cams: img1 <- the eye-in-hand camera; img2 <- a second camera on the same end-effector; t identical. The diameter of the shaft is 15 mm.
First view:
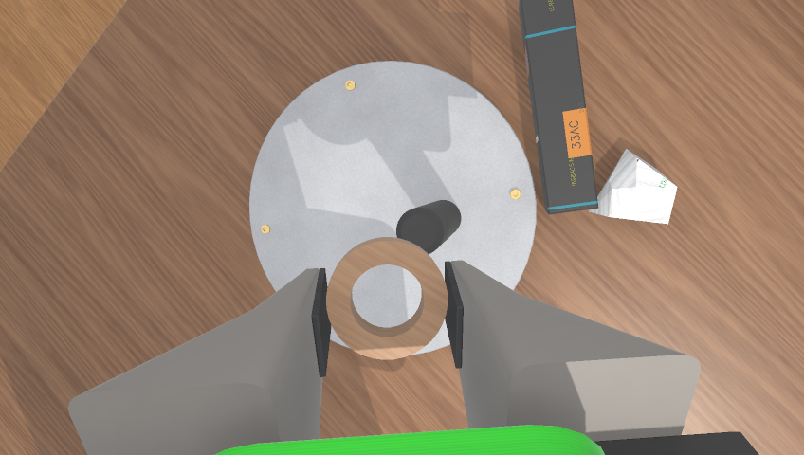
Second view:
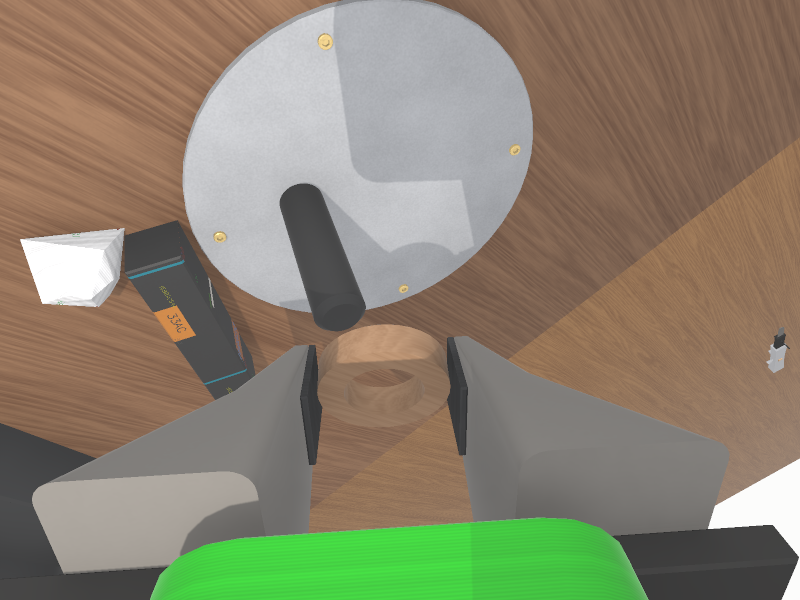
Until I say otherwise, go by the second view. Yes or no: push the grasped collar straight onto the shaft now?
No. Tilt the grasped collar's back end 15° right and 3° away from the camera, pivoting on its leading end. Shift the grasped collar 5.6 mm left and 11.9 mm away from the camera. Then slide it straight on.
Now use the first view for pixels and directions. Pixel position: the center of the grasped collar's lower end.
[386, 293]
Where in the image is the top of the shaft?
[418, 232]
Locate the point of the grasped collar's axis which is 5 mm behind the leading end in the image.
[387, 298]
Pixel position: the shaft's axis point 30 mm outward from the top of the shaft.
[396, 245]
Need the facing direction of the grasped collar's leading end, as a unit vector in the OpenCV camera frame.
[-0.04, -0.10, 0.99]
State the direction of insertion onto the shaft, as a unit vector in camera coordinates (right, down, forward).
[0.22, -0.10, 0.97]
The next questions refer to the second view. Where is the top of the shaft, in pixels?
[341, 317]
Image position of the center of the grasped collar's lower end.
[382, 365]
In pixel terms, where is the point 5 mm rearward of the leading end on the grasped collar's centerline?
[383, 383]
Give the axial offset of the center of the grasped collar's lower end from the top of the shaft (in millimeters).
27.6
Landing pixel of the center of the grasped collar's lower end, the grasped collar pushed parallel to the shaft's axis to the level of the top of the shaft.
[351, 283]
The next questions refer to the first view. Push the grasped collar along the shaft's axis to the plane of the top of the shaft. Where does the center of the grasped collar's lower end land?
[408, 273]
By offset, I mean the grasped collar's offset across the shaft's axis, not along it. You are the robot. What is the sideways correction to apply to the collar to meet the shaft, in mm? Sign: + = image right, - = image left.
+3.0 mm
